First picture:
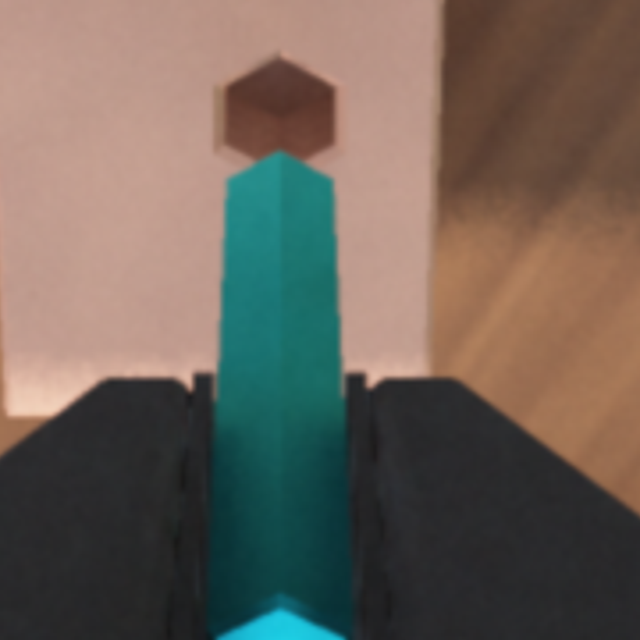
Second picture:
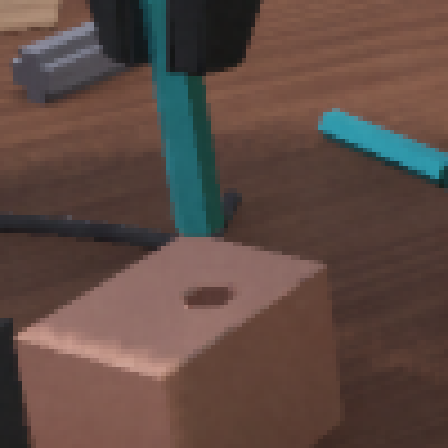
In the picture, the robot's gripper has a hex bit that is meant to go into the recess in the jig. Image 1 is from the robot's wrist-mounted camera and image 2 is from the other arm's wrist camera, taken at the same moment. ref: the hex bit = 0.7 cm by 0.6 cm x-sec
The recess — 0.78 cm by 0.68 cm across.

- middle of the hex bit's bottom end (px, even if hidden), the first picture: (280, 203)
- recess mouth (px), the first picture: (280, 120)
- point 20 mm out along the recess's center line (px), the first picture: (280, 283)
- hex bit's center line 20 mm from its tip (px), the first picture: (280, 392)
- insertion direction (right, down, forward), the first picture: [0.00, -0.45, 0.89]
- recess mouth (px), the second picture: (209, 294)
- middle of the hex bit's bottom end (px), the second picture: (200, 229)
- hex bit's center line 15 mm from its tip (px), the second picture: (186, 134)
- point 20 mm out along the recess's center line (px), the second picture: (191, 171)
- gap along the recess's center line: 11 mm
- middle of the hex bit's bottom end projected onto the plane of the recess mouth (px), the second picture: (209, 294)
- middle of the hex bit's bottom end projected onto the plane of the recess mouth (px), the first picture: (280, 120)

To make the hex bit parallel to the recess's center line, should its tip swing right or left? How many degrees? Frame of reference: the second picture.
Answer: 0 degrees

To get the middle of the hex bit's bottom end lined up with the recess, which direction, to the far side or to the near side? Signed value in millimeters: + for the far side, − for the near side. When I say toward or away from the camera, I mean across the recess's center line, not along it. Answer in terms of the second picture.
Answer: 0
